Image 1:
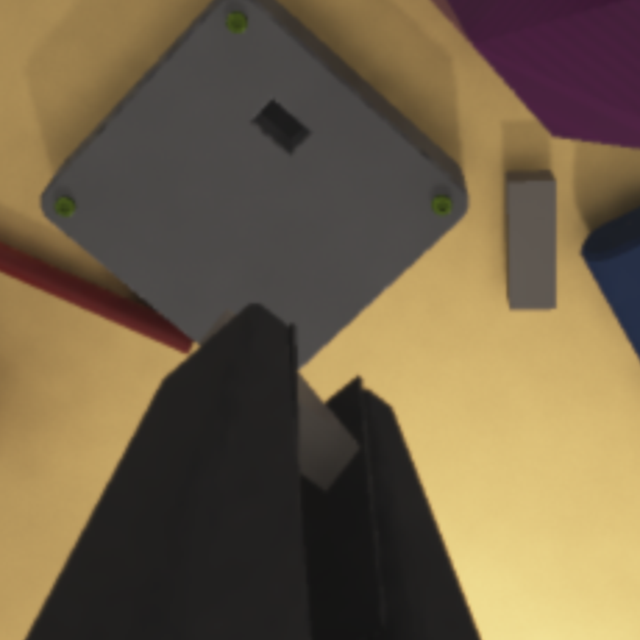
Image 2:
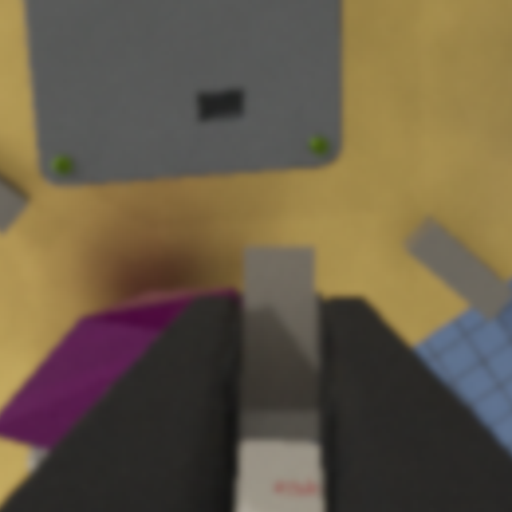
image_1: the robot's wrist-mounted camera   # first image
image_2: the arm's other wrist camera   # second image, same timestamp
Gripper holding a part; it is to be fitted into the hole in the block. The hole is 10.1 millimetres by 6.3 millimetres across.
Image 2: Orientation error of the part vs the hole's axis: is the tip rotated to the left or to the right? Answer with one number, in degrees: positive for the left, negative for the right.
-14
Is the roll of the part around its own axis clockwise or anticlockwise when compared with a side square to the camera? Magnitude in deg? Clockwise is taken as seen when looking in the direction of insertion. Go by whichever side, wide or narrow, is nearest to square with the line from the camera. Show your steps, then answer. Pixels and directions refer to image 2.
Across its tip, its midline runs from (245, 262) to (314, 262)
Square to the camera, that would run from (245, 262) to (314, 262)
So it's rolled about 0°
Answer: 0 degrees
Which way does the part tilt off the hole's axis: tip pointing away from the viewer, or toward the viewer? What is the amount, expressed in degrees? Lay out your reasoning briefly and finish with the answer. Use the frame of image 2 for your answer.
Tip at (279, 262)
20 mm back along its center line: (279, 368)
If it were straight, that would be at (302, 323)
The difference has a component of 39.9 px away from the viewer
At about 6.91 px/mm, that's 39.9 / 6.91 = 5.8 mm
Its rear end leans asin(5.8 / 20) = 17° that way, so its tip points toward the viewer
Answer: toward, 17 degrees
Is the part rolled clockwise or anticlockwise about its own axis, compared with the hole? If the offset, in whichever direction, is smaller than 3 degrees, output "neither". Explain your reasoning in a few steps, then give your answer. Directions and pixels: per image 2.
Across its tip, its midline runs from (245, 262) to (314, 262)
Matched to the hole, that would run from (245, 262) to (314, 262)
So it's rolled about 0°
Answer: neither
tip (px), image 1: (240, 347)
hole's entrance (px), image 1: (281, 126)
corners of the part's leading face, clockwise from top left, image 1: (226, 308), (281, 350), (253, 386), (197, 344)
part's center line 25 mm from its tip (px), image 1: (297, 427)
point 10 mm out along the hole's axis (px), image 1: (277, 144)
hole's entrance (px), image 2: (222, 106)
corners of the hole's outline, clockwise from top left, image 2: (197, 93), (245, 90), (246, 119), (199, 122)
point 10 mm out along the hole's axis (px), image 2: (226, 119)
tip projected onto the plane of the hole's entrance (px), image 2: (222, 106)
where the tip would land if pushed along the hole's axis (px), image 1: (281, 126)
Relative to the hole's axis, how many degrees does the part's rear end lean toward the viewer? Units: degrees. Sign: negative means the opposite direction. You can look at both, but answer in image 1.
13
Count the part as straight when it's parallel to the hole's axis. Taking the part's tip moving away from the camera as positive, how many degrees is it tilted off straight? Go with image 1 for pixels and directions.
13°
